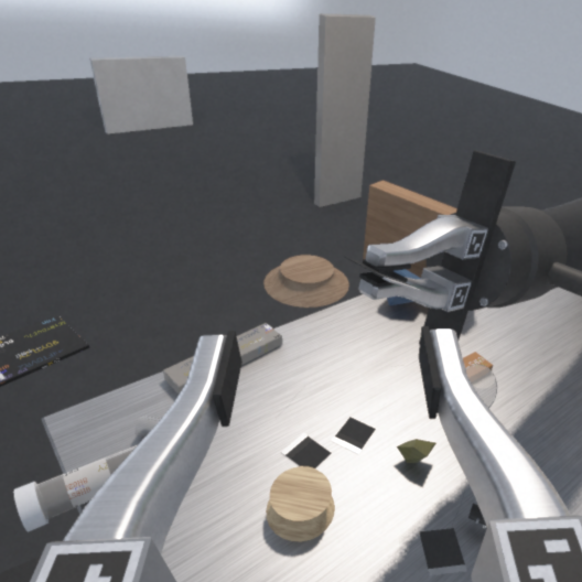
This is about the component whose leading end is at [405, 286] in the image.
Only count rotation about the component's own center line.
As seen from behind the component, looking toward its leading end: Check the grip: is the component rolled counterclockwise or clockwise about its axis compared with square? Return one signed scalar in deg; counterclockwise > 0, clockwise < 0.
17

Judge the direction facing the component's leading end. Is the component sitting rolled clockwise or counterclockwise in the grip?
Clockwise

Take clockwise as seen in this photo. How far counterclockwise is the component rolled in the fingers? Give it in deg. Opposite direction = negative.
-17

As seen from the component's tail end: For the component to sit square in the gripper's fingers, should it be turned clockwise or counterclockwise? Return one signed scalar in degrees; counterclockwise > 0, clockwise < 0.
-17
